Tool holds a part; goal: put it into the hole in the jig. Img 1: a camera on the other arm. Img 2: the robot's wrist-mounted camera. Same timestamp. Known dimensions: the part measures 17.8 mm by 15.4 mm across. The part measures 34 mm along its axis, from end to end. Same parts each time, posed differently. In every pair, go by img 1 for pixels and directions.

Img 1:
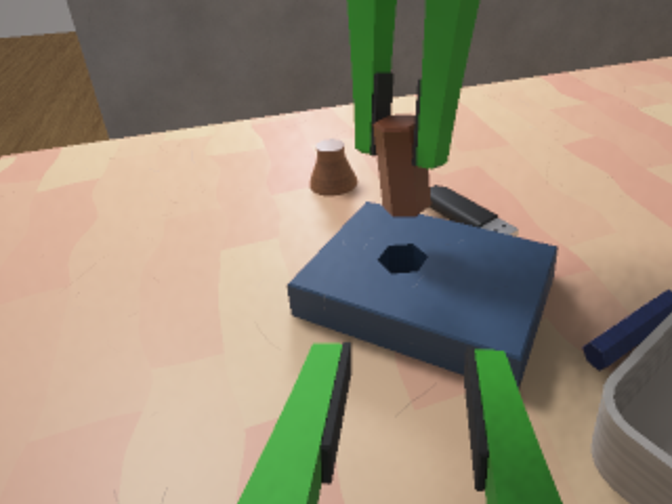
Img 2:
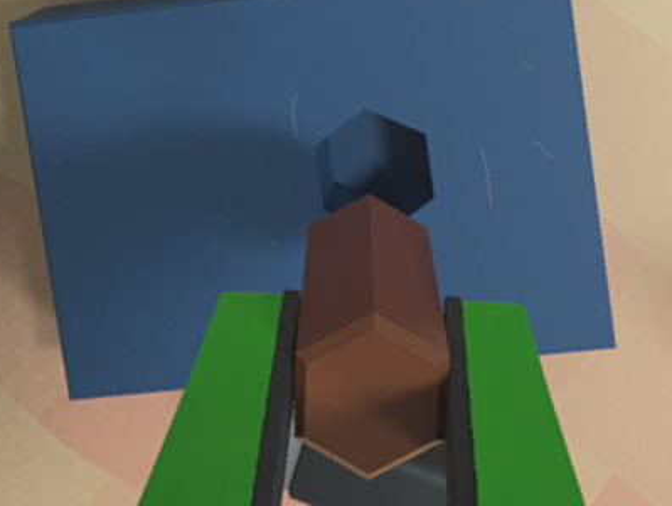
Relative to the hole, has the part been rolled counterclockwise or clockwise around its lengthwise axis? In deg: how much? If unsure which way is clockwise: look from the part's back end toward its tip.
10° clockwise
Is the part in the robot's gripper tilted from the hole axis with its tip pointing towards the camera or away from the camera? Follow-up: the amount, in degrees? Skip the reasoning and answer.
5° towards
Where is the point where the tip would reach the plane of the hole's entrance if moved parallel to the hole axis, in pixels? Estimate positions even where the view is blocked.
(408,250)
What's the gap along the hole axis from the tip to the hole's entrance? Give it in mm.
19.3 mm

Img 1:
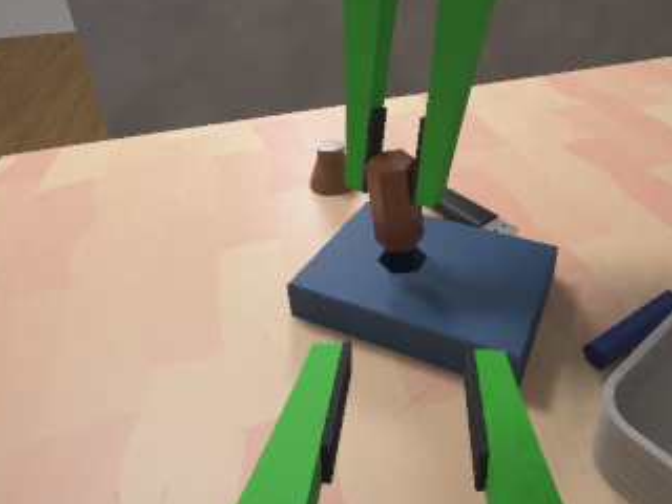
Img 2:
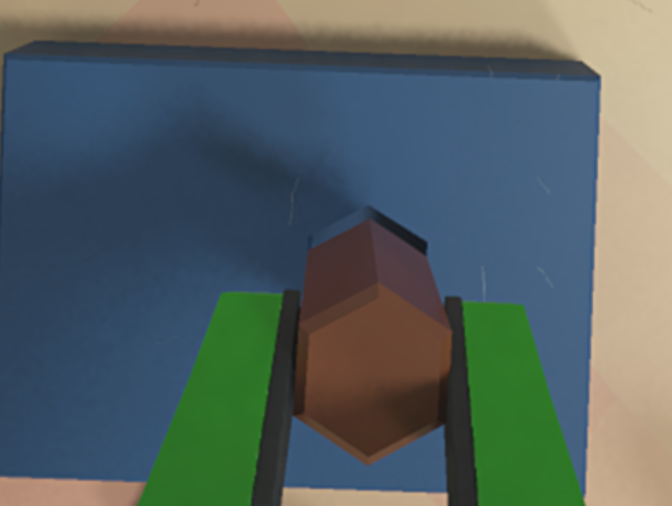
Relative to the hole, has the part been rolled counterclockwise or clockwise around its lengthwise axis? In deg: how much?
1° clockwise
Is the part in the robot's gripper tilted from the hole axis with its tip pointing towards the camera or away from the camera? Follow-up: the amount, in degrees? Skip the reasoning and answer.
4° away
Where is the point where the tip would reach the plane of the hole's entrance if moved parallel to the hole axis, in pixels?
(400,261)
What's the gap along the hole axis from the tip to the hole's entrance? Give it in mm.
10.1 mm

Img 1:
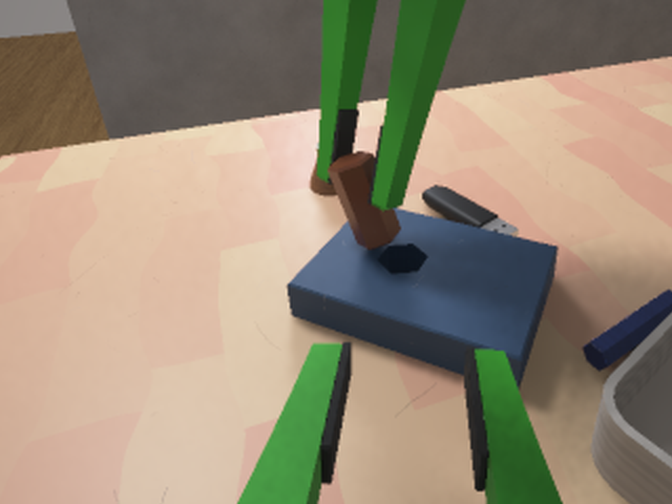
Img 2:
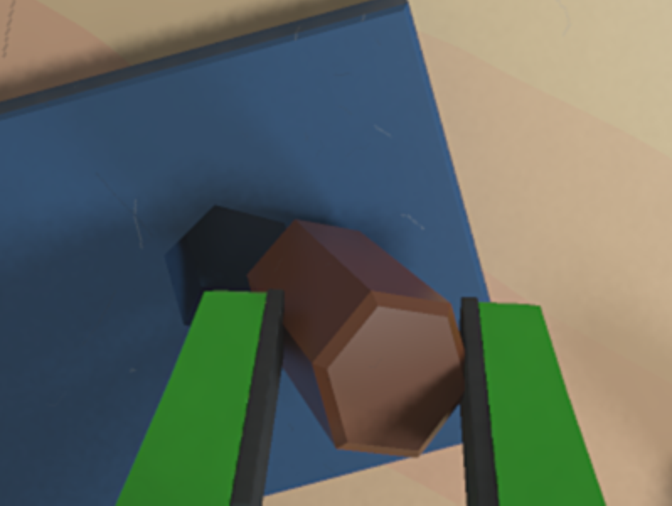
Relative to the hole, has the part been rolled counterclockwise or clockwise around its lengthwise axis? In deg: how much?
0°
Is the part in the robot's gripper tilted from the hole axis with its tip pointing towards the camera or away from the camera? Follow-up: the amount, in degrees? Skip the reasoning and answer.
10° towards
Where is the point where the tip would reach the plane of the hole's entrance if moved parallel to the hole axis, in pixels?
(380,247)
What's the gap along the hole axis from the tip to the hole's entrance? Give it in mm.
4.3 mm
